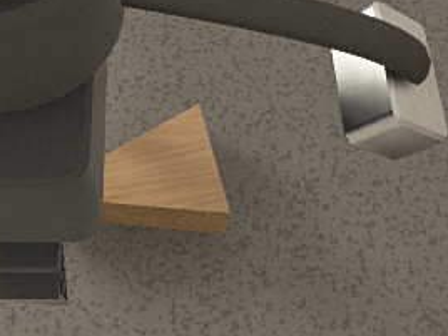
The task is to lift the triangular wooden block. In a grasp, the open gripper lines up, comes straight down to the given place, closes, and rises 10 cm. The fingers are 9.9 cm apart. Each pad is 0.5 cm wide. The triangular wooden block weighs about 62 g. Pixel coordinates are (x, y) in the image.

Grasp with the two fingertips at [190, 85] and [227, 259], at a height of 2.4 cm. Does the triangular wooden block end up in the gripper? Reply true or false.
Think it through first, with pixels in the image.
Way in: clear.
The fingers overlap it by 1.1 cm from their tips.
Width at the pads: 6.1 cm
Once gripped, the pads press on it about 10° from head-on.
Weight: about 62 g
Center of mass: [154, 181], 3.1 cm horizontally from the middle of where it's gripped
The pads can hold that.
Answer: true
